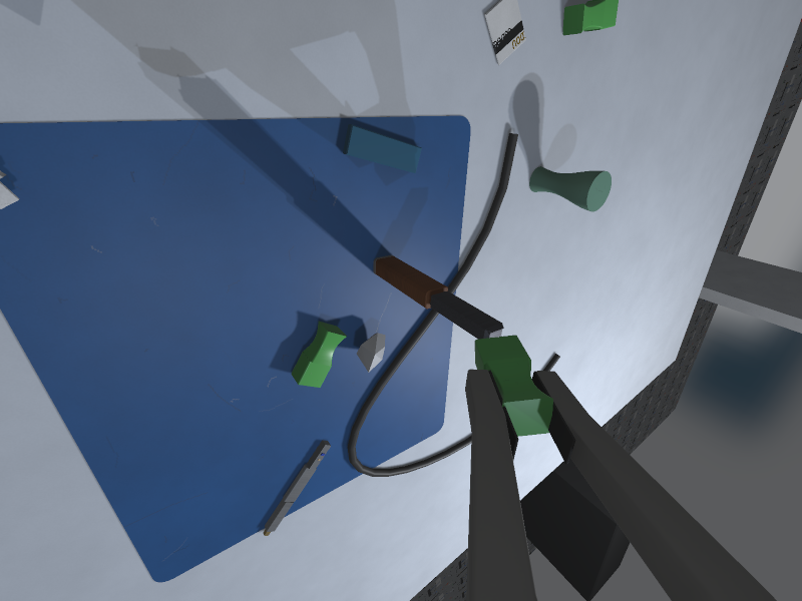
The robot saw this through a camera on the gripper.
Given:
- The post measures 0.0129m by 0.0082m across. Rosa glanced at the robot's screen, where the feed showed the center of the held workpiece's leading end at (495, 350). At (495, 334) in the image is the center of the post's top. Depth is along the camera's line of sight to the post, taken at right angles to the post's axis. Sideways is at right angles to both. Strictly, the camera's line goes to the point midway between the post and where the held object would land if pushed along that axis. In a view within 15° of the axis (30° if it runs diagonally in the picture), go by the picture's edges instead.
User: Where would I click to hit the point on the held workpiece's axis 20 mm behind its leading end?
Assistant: (508, 378)

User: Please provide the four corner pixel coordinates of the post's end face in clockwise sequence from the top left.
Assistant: (489, 332), (504, 326), (502, 337), (487, 342)

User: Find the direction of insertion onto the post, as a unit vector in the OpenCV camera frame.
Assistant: [-0.56, -0.40, 0.73]

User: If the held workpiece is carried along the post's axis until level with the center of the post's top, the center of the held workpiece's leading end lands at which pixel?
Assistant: (469, 332)

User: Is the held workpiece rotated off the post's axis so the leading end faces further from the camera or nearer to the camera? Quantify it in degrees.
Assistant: further, 28°

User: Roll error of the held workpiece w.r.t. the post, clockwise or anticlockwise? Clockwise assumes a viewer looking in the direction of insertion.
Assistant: anticlockwise

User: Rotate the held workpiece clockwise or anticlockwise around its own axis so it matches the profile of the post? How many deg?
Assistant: clockwise, 9°

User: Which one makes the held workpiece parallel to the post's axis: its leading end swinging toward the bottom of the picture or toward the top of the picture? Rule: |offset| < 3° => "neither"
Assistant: down

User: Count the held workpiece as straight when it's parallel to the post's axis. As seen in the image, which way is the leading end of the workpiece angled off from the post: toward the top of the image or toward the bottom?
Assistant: top

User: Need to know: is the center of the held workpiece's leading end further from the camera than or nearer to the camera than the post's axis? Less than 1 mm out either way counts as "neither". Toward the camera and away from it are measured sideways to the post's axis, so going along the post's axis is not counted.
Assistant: nearer

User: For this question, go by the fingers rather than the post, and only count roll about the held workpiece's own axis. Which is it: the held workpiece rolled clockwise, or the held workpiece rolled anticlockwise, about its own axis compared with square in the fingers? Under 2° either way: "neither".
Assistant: anticlockwise
